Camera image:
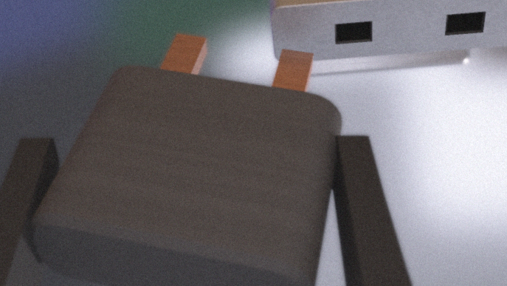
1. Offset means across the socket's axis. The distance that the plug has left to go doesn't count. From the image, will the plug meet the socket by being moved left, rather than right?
No
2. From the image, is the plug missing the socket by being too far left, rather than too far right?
Yes
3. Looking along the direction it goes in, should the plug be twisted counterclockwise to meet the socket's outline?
Yes.
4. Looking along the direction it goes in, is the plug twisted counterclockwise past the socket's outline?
No.
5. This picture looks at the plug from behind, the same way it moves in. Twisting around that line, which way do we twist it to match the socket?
Counterclockwise.
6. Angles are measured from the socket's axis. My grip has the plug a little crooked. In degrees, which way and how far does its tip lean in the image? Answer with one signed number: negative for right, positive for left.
-12°
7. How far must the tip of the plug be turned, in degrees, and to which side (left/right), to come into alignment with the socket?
12 degrees, left
